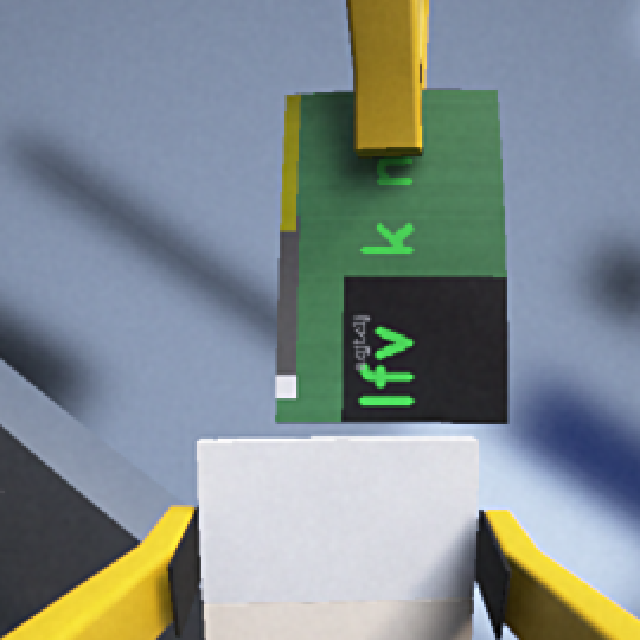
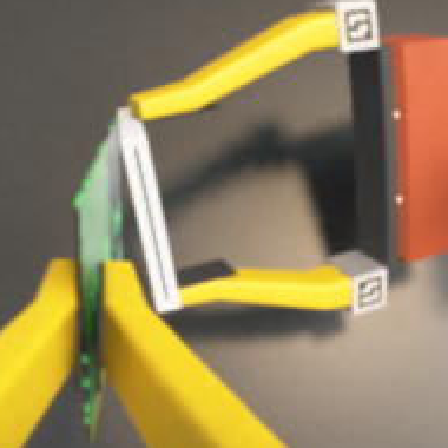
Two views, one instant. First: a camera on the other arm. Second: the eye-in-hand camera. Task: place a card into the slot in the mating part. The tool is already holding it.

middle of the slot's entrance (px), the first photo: [338, 438]
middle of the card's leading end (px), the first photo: [391, 423]
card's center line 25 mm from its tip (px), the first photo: [391, 316]
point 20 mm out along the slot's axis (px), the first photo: [338, 346]
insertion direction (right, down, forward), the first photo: [0.00, 0.99, 0.15]
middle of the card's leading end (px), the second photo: [119, 199]
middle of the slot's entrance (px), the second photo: [152, 227]
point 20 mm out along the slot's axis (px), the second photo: [157, 251]
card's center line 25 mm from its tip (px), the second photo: [112, 227]
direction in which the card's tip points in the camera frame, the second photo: [0.12, -0.35, 0.93]
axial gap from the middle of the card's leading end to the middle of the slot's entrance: 3.0 mm
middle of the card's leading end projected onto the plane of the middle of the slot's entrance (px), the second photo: [119, 196]
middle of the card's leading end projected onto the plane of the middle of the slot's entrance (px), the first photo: [391, 436]
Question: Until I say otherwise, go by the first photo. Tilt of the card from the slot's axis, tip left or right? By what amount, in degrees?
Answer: 1° left
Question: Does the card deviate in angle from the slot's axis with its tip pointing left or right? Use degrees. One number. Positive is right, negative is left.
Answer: -1
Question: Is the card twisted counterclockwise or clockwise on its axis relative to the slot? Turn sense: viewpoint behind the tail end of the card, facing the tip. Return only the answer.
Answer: clockwise
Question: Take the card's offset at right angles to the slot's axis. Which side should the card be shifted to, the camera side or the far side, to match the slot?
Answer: The camera side, 9.5 mm.
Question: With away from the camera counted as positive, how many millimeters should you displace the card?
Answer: -9.5 mm
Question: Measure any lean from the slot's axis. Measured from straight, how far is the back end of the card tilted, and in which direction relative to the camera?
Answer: 6°, away from the camera
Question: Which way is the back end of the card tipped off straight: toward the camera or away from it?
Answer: The back end is tipped away from the camera.
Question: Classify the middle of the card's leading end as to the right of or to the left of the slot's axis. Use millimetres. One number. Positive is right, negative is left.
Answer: 11.7
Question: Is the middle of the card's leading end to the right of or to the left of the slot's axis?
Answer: right
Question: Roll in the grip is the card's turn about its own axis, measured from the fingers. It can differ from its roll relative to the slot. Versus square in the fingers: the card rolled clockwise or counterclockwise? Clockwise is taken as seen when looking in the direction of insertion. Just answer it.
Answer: counterclockwise
